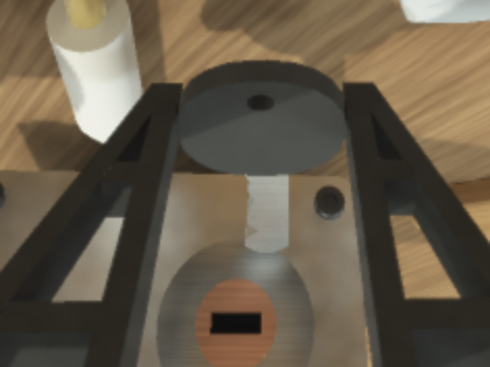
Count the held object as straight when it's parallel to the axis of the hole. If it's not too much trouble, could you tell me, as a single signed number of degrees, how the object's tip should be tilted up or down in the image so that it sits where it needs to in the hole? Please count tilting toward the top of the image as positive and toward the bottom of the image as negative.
+8°
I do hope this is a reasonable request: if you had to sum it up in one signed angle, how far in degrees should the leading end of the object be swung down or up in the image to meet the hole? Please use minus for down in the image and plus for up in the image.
+8°
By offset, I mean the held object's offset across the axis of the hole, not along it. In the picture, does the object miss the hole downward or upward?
It misses upward in the picture.
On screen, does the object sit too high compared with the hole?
Yes
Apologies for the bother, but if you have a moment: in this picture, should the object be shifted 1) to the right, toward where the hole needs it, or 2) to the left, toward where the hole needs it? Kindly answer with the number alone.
2
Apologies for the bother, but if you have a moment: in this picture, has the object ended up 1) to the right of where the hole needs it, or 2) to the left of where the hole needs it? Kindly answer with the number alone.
1
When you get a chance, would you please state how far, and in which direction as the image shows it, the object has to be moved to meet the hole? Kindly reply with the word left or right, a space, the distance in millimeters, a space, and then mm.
left 5.0 mm
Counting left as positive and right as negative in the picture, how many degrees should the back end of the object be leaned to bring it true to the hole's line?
-3°
